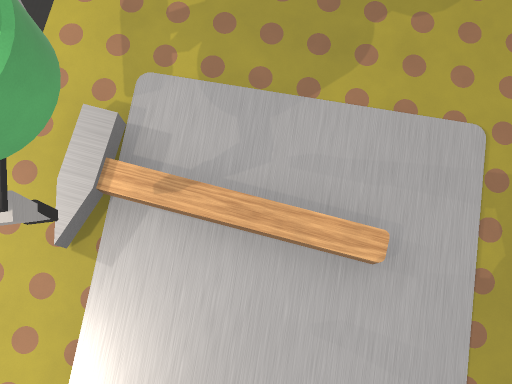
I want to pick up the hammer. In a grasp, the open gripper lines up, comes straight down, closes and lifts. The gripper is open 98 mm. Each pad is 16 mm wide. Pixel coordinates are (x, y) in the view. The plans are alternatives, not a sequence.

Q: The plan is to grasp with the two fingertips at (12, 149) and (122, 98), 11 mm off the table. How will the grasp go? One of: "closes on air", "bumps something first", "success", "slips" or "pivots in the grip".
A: slips

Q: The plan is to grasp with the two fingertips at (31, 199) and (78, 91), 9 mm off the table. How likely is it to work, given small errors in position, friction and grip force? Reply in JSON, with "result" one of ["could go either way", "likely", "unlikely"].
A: {"result": "unlikely"}

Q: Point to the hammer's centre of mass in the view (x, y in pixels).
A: (106, 171)
